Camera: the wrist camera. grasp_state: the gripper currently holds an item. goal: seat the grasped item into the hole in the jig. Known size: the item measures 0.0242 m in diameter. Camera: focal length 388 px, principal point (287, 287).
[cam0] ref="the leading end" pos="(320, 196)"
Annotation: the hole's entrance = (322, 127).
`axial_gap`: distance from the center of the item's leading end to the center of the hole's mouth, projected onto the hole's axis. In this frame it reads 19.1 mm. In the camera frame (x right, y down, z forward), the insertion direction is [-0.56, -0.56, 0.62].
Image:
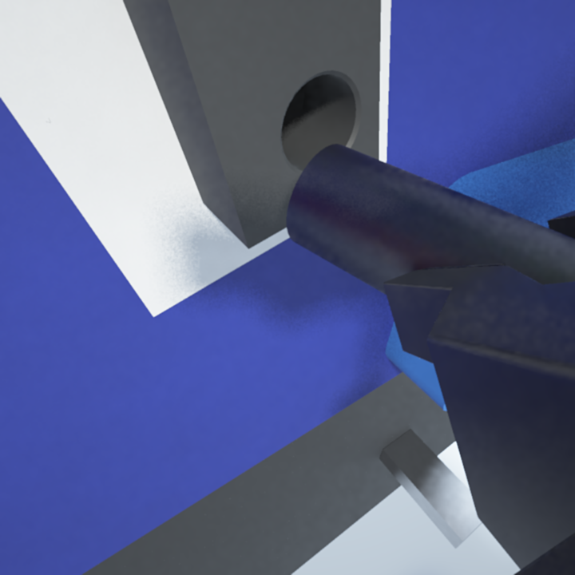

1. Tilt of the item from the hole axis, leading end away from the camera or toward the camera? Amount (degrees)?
15° toward
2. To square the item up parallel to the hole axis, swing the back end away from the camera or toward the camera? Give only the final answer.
toward
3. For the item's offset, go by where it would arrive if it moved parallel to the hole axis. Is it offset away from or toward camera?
Toward
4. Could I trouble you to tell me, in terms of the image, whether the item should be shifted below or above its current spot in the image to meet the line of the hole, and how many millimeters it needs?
Above, 14.3 mm
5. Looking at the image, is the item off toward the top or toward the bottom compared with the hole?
It's off toward the bottom of the image.
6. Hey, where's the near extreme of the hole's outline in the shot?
(291, 106)
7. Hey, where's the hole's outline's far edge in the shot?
(349, 145)
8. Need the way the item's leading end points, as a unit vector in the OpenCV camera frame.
[-0.76, -0.49, 0.43]
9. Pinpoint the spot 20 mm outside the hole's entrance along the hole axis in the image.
(375, 153)
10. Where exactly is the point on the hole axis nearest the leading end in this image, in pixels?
(372, 152)
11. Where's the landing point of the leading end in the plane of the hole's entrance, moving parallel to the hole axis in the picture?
(276, 166)
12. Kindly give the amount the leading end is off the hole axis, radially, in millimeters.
16.4
